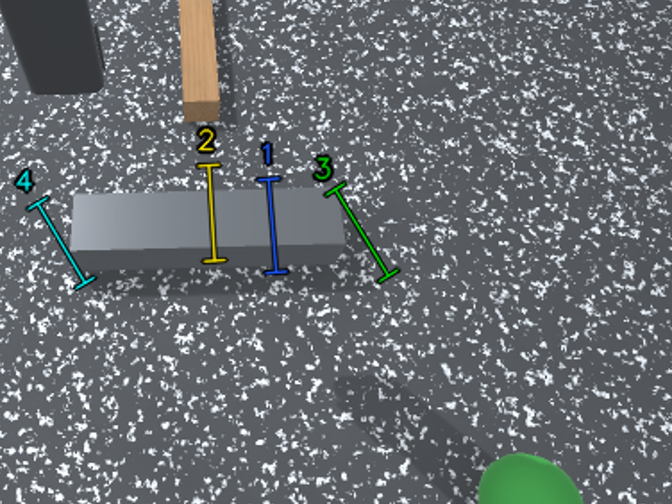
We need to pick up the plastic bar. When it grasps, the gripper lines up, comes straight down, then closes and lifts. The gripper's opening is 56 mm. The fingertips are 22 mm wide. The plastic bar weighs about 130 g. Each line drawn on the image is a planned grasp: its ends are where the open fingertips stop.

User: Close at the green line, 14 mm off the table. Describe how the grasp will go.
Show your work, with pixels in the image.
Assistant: Open fingertips: [335, 189] and [388, 275]
Way in: clear.
The fingers overlap it by 16 mm from their tips.
They meet a corner or a slope.
That's too steep for friction to hold.
Answer: It slips out as the fingers close.
